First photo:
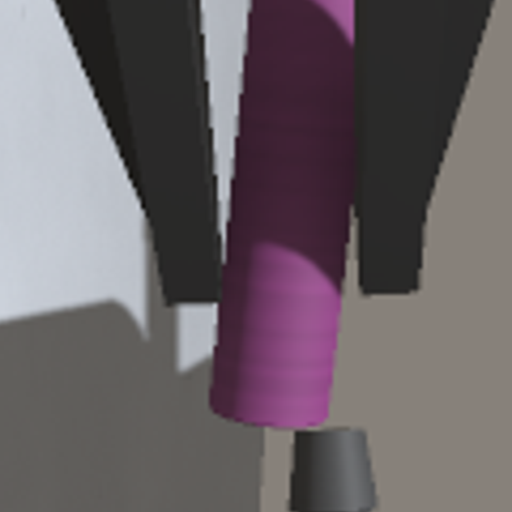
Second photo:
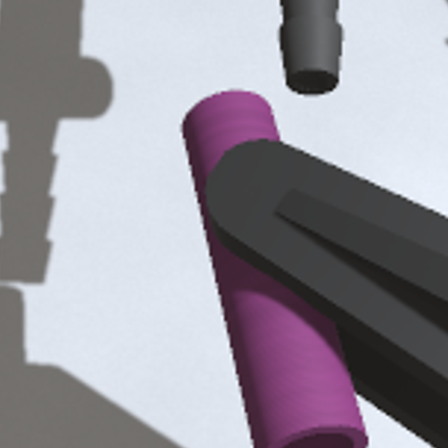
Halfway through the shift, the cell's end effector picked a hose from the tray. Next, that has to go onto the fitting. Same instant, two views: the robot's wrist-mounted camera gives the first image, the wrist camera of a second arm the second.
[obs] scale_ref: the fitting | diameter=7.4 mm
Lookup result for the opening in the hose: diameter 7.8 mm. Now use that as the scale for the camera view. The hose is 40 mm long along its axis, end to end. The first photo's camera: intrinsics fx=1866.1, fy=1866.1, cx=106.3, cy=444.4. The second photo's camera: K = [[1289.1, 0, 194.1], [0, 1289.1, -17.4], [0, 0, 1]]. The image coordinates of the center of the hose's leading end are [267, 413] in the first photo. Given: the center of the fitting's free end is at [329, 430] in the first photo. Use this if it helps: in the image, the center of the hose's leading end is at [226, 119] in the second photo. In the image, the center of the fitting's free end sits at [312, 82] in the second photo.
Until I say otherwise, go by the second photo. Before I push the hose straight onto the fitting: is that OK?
No. Tilt the hose's tail end 12° to the left and 10° away from the viewer, pivoting on its leading end. Shift the hose 9.6 mm to the right and 5.5 mm toward the viewer. Then slide it straight on.
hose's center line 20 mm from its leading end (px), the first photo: [292, 186]
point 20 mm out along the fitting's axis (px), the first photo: [318, 186]
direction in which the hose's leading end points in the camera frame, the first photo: [-0.09, 0.96, 0.26]
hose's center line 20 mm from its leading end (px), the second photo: [265, 268]
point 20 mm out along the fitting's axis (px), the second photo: [317, 253]
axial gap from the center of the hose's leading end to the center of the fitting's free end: 1.5 mm
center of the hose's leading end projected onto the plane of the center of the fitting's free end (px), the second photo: [226, 107]
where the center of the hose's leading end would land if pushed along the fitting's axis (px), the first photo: [268, 430]
